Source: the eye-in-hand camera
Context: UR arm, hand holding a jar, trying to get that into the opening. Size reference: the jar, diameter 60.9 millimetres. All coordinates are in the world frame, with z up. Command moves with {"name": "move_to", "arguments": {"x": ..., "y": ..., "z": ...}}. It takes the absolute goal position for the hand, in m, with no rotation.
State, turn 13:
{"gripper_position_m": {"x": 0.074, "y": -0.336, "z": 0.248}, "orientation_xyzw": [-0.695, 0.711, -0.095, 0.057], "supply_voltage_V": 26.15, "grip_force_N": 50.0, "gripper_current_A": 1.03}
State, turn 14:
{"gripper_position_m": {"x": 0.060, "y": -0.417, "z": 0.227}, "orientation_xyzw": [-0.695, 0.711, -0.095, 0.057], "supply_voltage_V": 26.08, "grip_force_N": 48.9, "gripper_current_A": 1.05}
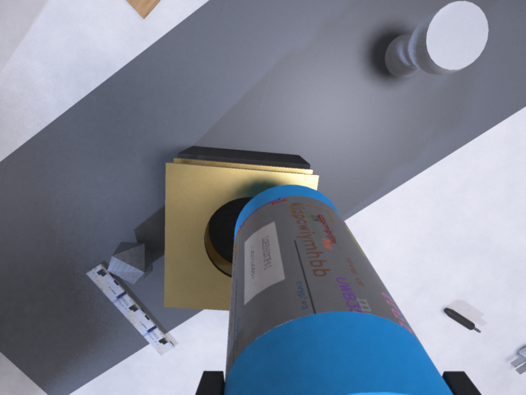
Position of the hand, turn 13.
{"x": 0.074, "y": -0.336, "z": 0.248}
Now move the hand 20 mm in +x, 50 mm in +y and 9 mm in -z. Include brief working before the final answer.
Now at {"x": 0.060, "y": -0.417, "z": 0.227}
Move by {"x": 0.020, "y": 0.050, "z": -0.009}
x: 0.060 + 0.020 = 0.080
y: -0.417 + 0.050 = -0.367
z: 0.227 - 0.009 = 0.218
Answer: {"name": "move_to", "arguments": {"x": 0.080, "y": -0.367, "z": 0.218}}
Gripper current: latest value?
1.05 A
